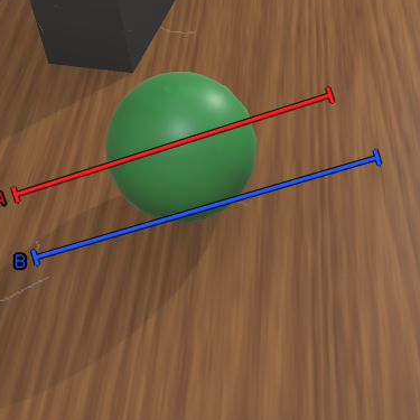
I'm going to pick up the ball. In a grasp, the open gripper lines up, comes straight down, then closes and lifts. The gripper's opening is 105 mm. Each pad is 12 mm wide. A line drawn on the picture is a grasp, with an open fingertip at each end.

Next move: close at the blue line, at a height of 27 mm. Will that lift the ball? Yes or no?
No
